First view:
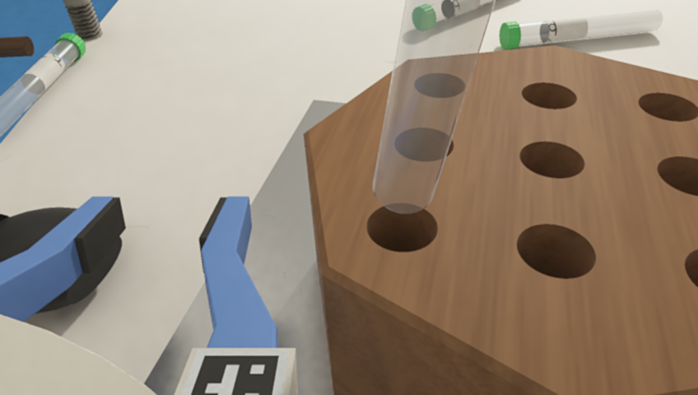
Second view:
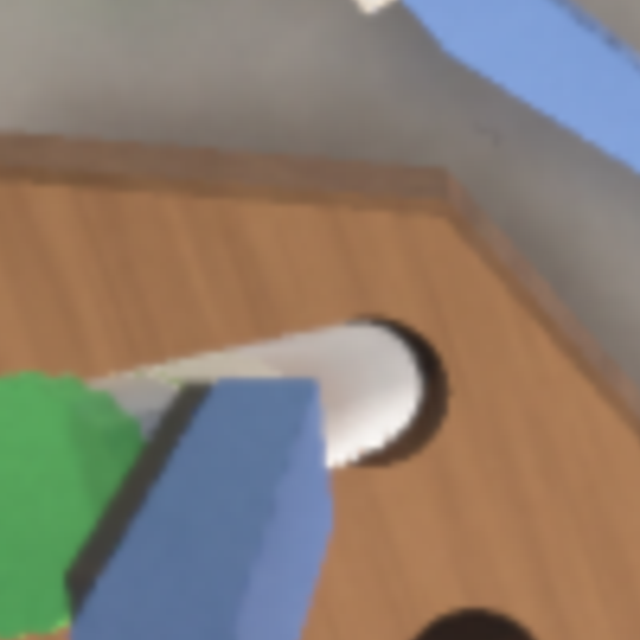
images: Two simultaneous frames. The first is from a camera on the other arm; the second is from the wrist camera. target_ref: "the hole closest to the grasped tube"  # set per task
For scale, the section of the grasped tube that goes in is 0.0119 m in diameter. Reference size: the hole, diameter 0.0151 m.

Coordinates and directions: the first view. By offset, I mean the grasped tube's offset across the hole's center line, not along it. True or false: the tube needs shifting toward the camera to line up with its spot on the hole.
False
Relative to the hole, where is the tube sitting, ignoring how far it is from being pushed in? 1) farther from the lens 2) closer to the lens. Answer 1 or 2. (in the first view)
2
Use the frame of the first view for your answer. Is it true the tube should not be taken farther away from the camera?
No
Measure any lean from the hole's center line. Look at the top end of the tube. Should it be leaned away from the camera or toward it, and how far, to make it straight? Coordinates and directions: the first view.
Away from the camera, 9 degrees
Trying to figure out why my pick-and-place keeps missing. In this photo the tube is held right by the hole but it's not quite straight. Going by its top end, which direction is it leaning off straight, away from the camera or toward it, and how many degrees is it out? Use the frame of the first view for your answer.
Toward the camera, 9°
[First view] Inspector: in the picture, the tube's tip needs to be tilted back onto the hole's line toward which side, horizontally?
Right
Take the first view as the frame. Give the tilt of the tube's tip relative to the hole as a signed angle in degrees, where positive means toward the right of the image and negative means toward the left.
-8°
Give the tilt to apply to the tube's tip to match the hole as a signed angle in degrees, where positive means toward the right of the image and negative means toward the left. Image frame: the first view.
+8°
